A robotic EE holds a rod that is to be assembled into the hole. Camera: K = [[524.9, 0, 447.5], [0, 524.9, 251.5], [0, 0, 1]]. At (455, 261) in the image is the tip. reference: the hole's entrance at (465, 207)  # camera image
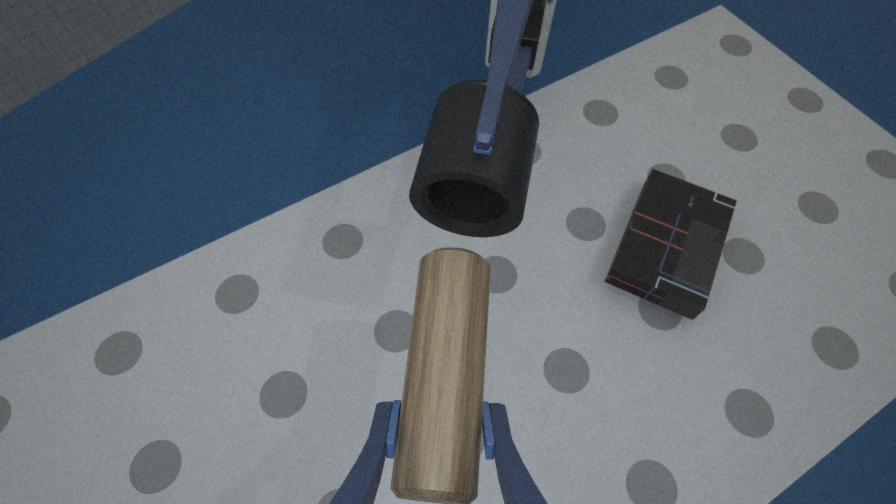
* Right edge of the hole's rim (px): (504, 216)
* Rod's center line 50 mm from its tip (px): (440, 422)
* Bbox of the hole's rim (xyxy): [427, 183, 505, 228]
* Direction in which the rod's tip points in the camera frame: [0.09, -0.88, 0.46]
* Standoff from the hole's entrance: 10.4 mm
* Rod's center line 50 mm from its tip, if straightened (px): (418, 419)
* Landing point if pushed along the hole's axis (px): (461, 233)
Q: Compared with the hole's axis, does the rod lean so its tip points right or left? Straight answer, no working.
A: Left
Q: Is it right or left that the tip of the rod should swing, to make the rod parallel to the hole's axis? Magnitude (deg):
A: Right, 6.8°
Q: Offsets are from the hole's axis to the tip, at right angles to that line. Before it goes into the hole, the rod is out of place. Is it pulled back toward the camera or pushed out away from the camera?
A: Pushed out
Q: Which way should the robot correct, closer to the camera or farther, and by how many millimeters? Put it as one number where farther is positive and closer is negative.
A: -16.4 mm
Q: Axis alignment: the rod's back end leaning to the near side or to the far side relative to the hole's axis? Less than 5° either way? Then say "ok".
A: ok
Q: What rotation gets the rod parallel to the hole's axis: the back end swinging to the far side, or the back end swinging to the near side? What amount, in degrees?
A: Far side, 1.1°
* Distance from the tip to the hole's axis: 16.4 mm
